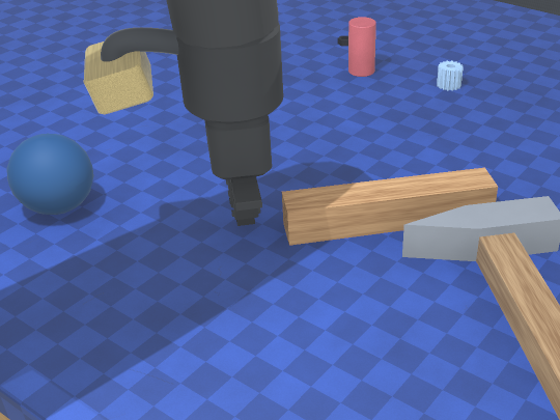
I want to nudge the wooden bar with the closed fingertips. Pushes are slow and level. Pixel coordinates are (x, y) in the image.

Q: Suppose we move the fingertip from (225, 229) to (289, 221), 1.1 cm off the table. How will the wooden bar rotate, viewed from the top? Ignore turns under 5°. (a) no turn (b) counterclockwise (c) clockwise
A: a
